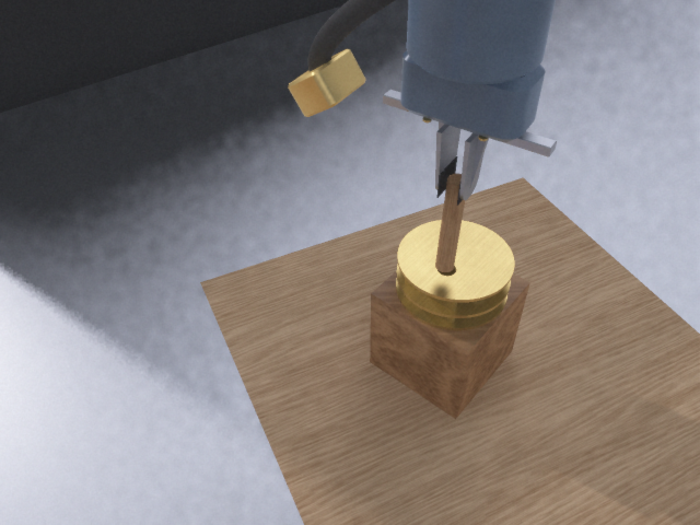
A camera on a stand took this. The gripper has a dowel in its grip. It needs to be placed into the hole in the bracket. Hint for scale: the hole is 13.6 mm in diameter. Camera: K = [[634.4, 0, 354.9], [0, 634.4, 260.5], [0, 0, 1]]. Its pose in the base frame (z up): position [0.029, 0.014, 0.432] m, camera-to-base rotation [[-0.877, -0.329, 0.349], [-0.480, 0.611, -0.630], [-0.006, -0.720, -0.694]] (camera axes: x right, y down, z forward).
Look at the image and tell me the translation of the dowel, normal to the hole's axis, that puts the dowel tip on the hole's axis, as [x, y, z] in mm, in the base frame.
[1.3, -9.9, 0.0]
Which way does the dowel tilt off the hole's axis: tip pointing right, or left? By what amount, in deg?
1° left
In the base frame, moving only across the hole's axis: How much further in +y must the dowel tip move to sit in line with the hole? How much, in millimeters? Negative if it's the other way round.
-10
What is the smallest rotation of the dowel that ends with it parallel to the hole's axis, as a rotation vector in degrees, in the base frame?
[-2, 1, 0]
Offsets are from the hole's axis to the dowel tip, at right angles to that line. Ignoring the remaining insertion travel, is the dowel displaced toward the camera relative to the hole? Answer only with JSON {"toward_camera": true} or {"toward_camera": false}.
{"toward_camera": true}
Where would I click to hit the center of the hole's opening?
(446, 269)
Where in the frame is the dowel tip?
(444, 267)
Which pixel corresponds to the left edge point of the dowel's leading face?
(436, 266)
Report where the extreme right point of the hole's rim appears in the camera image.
(456, 270)
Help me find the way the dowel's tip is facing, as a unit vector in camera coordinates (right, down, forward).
[-0.02, 0.74, 0.68]
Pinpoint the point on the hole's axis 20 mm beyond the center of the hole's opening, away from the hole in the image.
(449, 248)
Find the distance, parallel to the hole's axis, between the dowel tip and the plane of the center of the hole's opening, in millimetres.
11 mm
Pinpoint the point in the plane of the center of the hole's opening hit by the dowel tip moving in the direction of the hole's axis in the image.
(442, 278)
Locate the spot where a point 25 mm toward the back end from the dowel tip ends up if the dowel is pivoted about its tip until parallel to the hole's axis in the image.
(447, 240)
